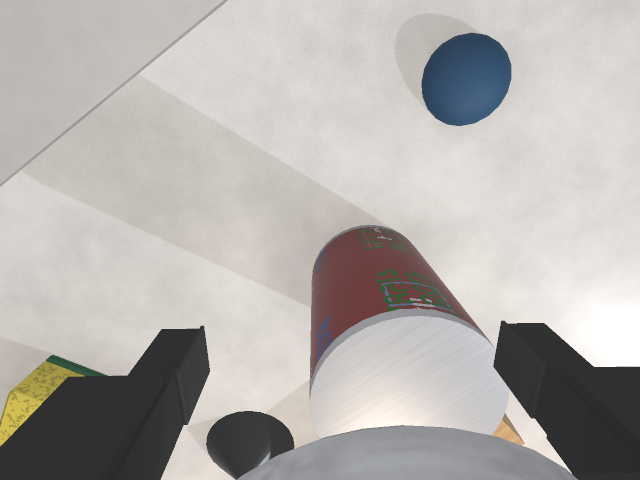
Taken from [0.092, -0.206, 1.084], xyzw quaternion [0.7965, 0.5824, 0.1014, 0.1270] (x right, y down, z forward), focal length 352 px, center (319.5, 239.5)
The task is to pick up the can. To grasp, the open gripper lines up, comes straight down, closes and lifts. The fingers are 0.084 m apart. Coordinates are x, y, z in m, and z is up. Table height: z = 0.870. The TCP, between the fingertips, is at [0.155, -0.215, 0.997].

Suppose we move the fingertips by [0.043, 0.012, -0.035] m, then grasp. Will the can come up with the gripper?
Yes

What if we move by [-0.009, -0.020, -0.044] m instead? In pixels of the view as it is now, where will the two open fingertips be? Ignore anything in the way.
[184, 276] and [392, 273]

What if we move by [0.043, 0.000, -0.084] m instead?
[282, 318] and [434, 315]

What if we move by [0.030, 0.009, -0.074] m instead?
[288, 303] and [452, 300]

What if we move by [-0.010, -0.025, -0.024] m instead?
[150, 303] and [388, 299]
